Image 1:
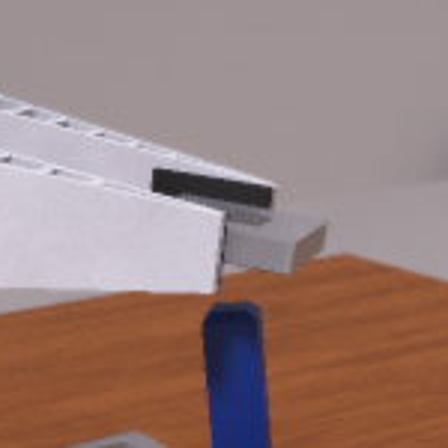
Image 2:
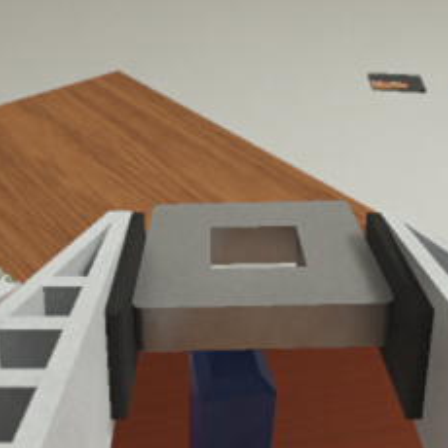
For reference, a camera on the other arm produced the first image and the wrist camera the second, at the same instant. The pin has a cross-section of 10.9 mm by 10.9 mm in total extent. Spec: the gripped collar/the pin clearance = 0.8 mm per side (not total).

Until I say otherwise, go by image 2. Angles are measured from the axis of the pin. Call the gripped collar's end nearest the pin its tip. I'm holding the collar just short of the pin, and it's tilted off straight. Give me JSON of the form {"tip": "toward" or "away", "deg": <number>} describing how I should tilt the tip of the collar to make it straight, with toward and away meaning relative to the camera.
{"tip": "away", "deg": 12}
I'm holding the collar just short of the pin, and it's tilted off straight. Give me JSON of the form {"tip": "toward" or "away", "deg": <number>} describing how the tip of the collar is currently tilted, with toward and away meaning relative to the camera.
{"tip": "toward", "deg": 12}
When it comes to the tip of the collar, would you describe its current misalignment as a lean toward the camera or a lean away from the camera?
Toward
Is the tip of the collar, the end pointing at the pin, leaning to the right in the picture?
Yes
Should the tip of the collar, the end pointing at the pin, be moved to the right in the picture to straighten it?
No
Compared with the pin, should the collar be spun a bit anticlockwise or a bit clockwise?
anticlockwise
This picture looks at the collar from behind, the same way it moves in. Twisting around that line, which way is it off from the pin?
Clockwise.
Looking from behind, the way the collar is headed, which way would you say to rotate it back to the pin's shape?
Counterclockwise.
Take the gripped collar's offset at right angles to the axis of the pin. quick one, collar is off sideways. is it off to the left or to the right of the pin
to the right
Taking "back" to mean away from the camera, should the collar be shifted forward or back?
forward
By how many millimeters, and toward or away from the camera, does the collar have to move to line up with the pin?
2.1 mm toward the camera.
